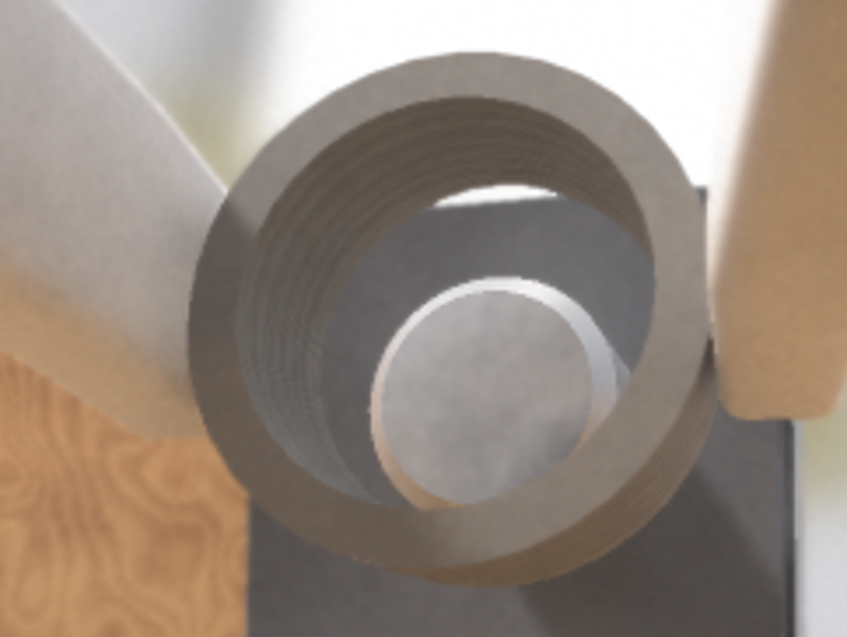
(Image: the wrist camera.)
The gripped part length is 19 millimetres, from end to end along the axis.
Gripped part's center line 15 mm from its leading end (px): (449, 307)
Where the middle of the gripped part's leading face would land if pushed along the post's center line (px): (530, 390)
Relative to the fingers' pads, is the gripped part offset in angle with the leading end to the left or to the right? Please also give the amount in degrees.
0 degrees
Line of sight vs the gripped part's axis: 20 degrees
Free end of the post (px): (484, 395)
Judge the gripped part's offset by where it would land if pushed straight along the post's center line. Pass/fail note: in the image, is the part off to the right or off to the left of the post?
Off to the right
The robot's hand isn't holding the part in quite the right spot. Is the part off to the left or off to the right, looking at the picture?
It's off to the right.
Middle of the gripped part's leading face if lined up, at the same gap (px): (442, 363)
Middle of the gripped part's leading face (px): (492, 357)
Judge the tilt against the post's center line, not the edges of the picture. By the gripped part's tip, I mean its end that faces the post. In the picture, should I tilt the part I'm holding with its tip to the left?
No
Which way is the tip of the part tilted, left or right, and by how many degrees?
Left, 3 degrees
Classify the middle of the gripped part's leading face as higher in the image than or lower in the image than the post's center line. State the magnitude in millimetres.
0 mm
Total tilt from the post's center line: 3 degrees
